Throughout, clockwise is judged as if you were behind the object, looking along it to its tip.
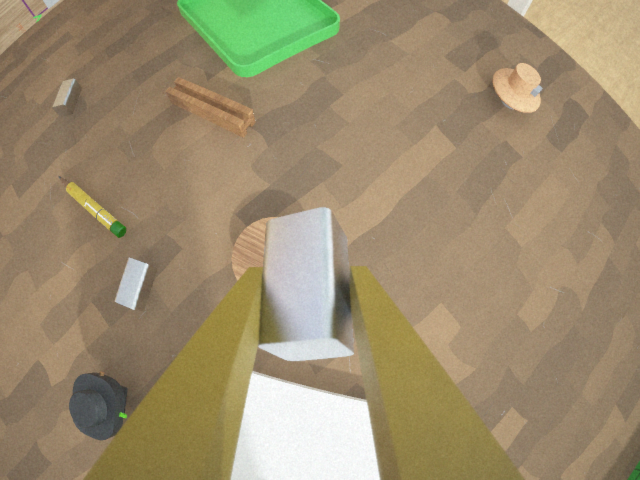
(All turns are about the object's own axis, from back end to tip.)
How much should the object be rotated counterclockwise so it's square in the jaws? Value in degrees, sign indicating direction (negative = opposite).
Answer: -20.6

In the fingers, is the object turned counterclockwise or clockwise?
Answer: counterclockwise
